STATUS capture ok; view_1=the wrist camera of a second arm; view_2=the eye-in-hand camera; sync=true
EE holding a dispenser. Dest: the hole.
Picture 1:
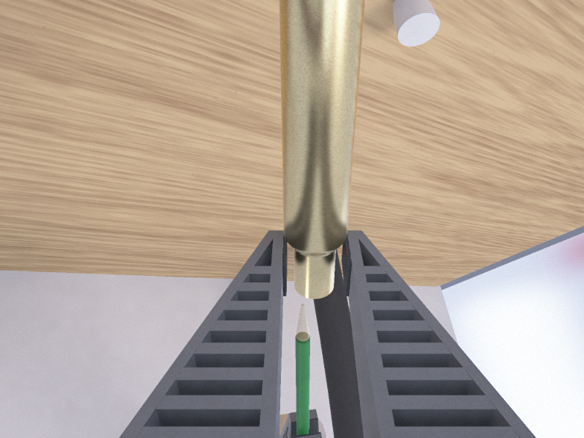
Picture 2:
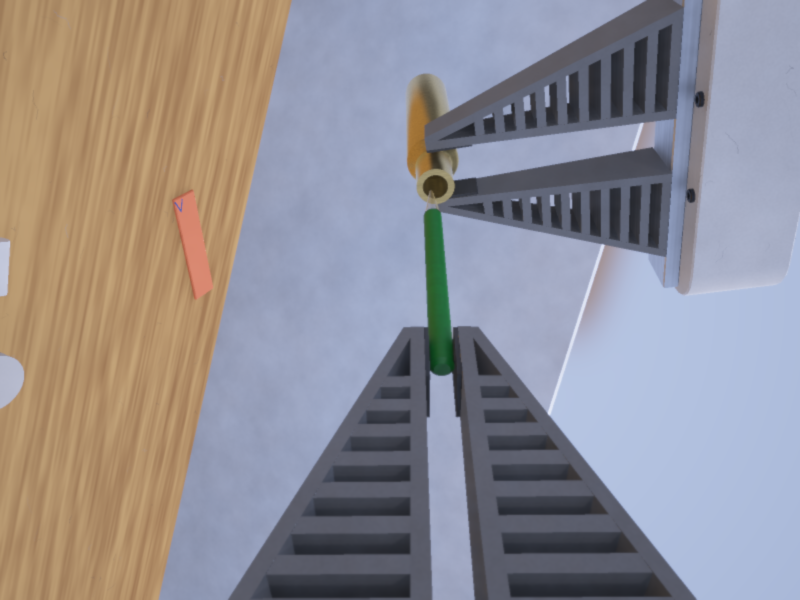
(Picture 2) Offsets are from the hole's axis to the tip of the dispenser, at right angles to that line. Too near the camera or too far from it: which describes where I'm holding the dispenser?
Too near the camera.
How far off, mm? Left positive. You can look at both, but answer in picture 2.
1.6 mm
